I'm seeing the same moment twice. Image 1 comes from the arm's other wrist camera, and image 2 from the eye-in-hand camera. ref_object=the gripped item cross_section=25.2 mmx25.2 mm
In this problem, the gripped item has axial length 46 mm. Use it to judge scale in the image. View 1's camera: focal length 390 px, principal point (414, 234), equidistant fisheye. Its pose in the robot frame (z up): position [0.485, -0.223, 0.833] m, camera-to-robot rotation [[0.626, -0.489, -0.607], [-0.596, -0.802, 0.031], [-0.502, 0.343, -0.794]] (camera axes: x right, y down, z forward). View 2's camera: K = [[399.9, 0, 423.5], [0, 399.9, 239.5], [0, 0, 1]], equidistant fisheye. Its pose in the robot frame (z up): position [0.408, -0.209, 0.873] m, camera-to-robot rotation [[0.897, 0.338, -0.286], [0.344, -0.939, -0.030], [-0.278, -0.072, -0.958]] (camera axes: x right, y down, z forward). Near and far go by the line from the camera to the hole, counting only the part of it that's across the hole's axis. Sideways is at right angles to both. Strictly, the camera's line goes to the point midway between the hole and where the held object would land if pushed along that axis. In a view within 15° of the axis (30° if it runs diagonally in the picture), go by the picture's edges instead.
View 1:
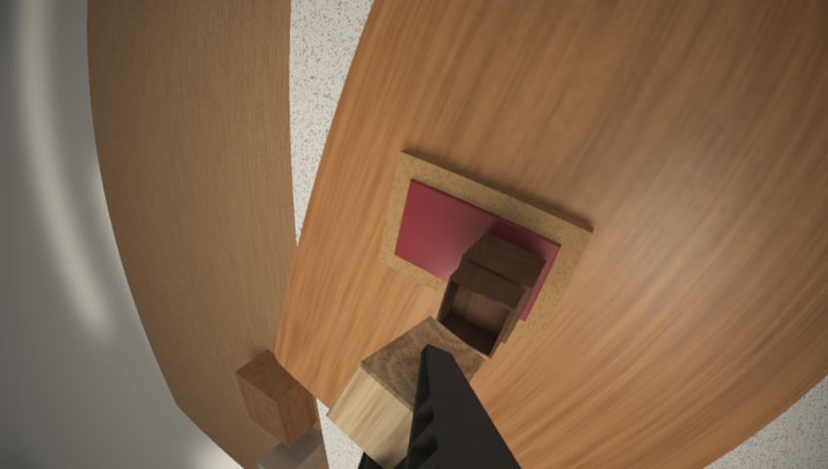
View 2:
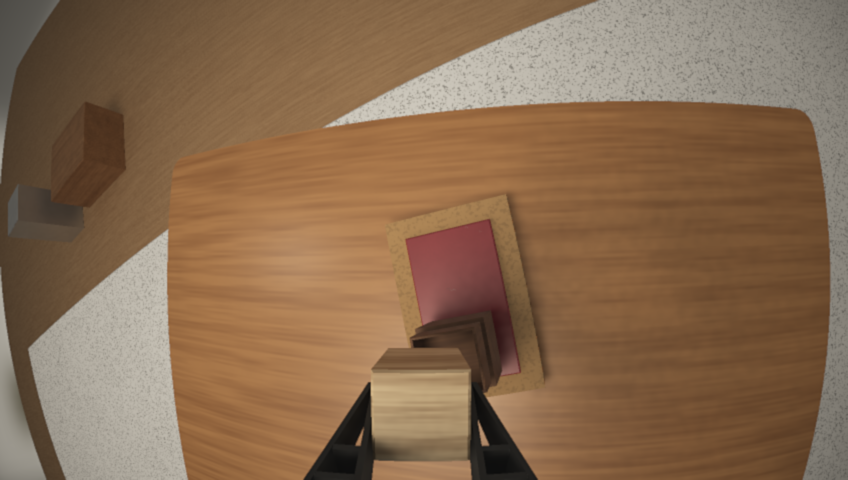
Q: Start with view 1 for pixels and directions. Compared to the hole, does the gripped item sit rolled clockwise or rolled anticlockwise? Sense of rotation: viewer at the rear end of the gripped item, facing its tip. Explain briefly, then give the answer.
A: Across its tip, its midline runs from (415, 340) to (465, 381)
Matched to the hole, that would run from (413, 345) to (468, 376)
So it's rolled about 11° clockwise
Answer: clockwise

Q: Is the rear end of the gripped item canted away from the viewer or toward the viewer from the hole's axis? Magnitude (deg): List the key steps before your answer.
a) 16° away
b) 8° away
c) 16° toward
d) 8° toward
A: If it were straight, the gripped item would be seen about 48° from end-on
It's seen about 32° from end-on
Its rear end leans 48 - 32 = 16° toward the viewer, so its tip points away from the viewer
Answer: c

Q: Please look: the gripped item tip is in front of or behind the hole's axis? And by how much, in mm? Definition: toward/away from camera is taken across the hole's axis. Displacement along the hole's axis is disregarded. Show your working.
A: View 1: tip at (440, 360), hole at (470, 319)
View 2: tip at (423, 381), hole at (447, 365)
Let g be the gap along the axis, d the offset away from view 1's camera, and s the offset to the right in view 1
s ≈ 0.3 mm
In view 1 it looks 18.9 mm out along the axis: 0.64 g + 0.76 d = 18.9
In view 2 it looks -2.2 mm across the axis (right is positive): -0.74 d + 0.67 s = -2.2
Solving: g = 25.7 mm, d = 3.2 mm
Answer: 3.2 mm behind

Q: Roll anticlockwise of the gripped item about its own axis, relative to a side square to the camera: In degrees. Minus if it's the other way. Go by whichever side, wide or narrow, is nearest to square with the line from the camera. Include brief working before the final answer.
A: Across its tip, its midline runs from (415, 340) to (465, 381)
Square to the camera, that would run from (417, 338) to (462, 383)
So it's rolled about 7° anticlockwise
Answer: 7
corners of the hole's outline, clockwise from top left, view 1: (451, 280), (510, 310), (488, 356), (435, 327)
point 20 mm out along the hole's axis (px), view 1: (449, 347)
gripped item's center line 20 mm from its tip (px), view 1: (416, 383)
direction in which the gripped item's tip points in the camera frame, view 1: [0.44, -0.09, 0.89]
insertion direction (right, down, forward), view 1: [0.50, -0.34, 0.79]
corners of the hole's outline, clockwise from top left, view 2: (412, 340), (472, 330), (483, 390), (424, 398)
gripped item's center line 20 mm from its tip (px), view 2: (422, 394)
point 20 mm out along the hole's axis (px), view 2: (435, 377)
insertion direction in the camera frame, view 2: [0.28, 0.07, 0.96]
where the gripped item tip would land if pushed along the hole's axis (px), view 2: (440, 365)
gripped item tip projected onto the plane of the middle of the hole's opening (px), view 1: (468, 325)
